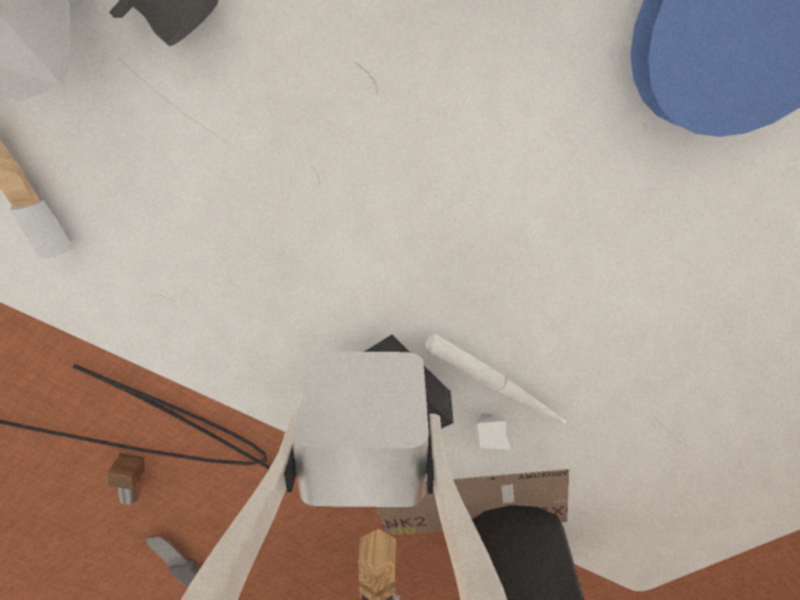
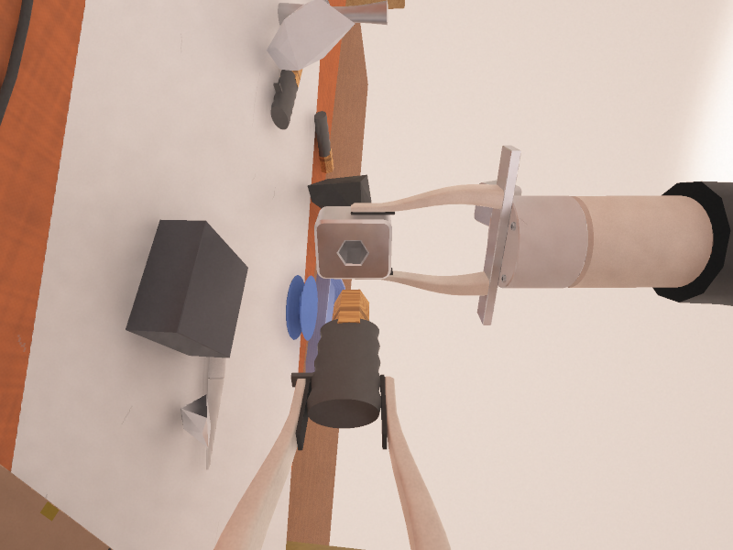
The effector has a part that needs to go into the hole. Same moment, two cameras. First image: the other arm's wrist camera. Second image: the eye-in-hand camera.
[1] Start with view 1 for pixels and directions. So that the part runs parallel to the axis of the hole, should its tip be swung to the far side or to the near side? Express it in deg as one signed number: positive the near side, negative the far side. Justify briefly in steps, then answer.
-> Tip at (377, 547)
30 mm back along its center line: (378, 589)
If it were straight, that would be at (378, 589)
The difference has a component of 0.0 px to the near side
At about 2.42 px/mm, that's 0.0 / 2.42 = 0.0 mm
Its tail end leans asin(0.0 / 30) = 0° that way
Answer: 0

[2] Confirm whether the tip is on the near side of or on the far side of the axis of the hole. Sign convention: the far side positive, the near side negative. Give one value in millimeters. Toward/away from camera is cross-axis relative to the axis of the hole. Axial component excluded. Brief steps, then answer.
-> View 1: tip at (377, 547), hole at (369, 451)
View 2: tip at (351, 302), hole at (353, 253)
Let g be the gap along the axis, d the offset away from view 1's camera, and s the offset to the right in view 1
s ≈ 2.1 mm
In view 1 it looks 36.8 mm out along the axis: 0.68 g - 0.73 d + 0.01 s = 36.8
In view 2 it looks 1.6 mm across the axis (right is positive): -1.0 d + 0.02 s = 1.6
Solving: g = 52.4 mm, d = -1.6 mm
Answer: -1.6
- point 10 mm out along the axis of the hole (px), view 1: (370, 471)
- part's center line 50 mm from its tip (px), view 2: (346, 371)
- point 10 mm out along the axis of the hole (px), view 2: (352, 260)
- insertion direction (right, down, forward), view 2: [0.01, -0.46, 0.89]
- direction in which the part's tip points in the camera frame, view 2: [0.01, -0.46, 0.89]
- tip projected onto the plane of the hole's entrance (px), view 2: (355, 256)
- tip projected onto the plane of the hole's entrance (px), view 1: (375, 454)
